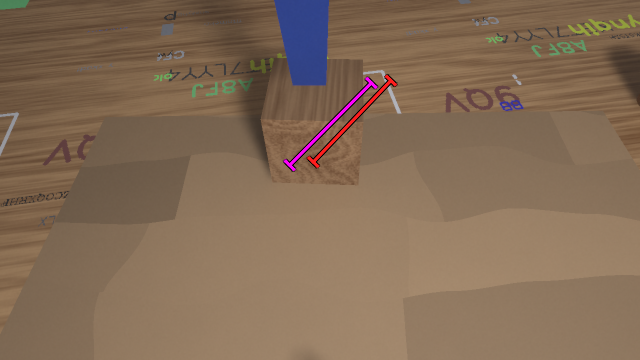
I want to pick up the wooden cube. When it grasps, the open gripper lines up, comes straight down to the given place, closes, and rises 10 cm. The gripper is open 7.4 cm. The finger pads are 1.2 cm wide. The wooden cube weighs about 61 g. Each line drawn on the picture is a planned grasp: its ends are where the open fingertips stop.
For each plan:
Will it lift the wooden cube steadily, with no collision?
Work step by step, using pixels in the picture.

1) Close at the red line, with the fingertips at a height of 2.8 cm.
Open fingertips: (313, 162) and (390, 80)
Way in: clear.
The fingers overlap it by 1.9 cm from their tips.
They meet a corner or a slope.
That's too steep for friction to hold.
Answer: No.
